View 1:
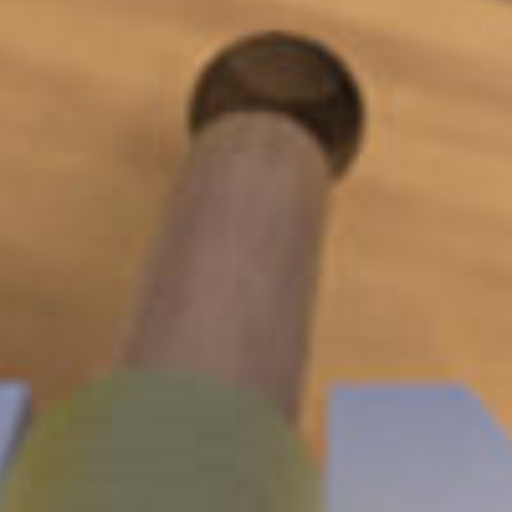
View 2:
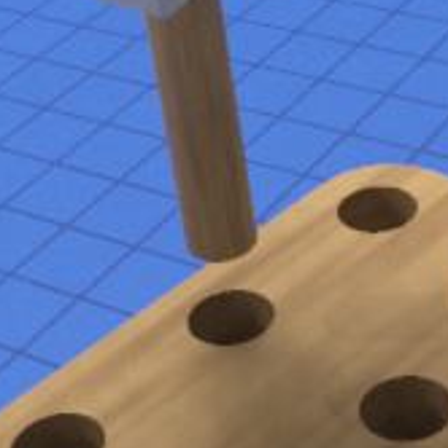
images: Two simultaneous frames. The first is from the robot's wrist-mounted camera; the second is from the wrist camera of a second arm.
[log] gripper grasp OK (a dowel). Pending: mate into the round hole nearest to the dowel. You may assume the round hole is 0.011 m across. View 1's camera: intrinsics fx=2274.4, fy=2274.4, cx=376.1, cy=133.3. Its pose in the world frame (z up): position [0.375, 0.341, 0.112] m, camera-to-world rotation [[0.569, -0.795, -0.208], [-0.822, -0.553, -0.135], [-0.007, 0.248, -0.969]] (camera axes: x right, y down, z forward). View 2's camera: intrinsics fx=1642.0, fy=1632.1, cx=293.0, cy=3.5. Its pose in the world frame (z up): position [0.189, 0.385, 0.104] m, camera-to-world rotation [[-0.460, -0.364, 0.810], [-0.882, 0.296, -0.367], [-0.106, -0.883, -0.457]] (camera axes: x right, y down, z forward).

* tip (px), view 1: (254, 187)
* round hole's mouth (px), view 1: (276, 118)
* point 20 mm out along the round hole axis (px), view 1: (257, 210)
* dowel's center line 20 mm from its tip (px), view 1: (224, 299)
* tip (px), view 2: (222, 240)
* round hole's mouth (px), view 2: (231, 317)
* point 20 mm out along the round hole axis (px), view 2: (210, 183)
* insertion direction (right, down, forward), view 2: [0.11, 0.88, 0.46]
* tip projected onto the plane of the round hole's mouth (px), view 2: (234, 321)
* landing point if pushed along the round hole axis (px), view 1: (266, 132)
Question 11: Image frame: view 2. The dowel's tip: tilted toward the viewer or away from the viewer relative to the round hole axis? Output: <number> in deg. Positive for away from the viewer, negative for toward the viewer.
0
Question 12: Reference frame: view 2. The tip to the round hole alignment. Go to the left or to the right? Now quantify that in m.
0.000 m
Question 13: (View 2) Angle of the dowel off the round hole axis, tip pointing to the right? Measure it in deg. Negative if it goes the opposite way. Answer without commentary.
+1
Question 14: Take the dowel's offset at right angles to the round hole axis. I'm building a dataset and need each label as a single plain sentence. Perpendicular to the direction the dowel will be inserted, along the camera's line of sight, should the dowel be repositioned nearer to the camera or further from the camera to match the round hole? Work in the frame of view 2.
It should be repositioned further from the camera.
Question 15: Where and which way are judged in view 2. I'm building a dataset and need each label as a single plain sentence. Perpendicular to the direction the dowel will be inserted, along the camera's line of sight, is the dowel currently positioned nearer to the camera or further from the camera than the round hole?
It is positioned nearer to the camera.
